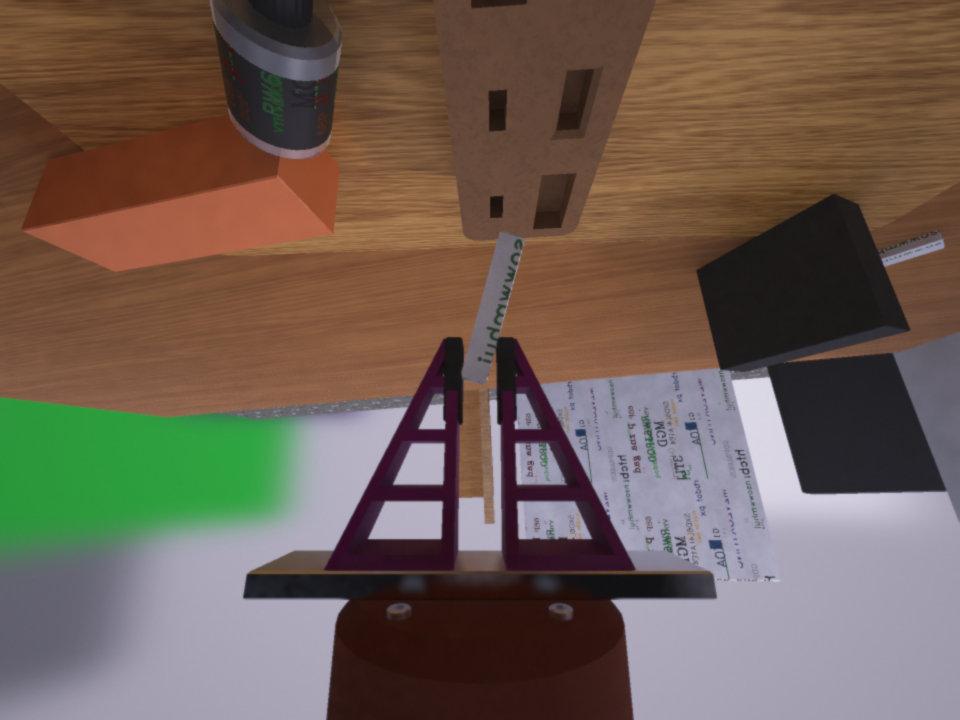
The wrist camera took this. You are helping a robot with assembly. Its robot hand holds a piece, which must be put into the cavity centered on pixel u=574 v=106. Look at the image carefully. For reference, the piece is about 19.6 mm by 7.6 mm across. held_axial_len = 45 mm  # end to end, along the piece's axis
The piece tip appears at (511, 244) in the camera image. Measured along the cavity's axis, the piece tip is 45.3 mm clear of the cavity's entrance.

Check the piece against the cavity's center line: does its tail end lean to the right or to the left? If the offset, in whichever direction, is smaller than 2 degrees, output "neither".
left

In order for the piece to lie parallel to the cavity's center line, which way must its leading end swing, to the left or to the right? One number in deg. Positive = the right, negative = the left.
-21

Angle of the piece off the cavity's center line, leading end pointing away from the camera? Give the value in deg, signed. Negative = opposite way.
-12

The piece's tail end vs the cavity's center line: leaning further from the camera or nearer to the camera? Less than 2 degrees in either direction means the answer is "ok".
further

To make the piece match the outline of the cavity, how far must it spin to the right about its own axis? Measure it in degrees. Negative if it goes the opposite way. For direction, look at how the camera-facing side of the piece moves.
-1

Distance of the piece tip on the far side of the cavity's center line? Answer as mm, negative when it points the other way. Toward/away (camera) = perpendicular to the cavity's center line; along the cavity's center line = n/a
3.1

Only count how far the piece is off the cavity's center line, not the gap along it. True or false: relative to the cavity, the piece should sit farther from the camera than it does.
False

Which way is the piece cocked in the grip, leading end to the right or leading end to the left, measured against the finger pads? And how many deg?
15 degrees right

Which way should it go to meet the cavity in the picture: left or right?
Right

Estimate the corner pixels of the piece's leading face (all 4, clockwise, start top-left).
(502, 231), (522, 236), (518, 255), (501, 250)

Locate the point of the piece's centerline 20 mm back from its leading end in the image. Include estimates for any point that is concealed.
(494, 304)

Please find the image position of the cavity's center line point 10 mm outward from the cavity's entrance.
(577, 130)

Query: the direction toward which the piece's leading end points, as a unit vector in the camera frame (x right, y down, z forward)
[0.26, -0.96, 0.00]

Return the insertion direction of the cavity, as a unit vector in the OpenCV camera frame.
[-0.04, -0.96, 0.29]

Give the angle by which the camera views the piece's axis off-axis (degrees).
71

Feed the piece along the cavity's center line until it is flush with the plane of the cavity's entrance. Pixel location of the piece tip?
(502, 133)
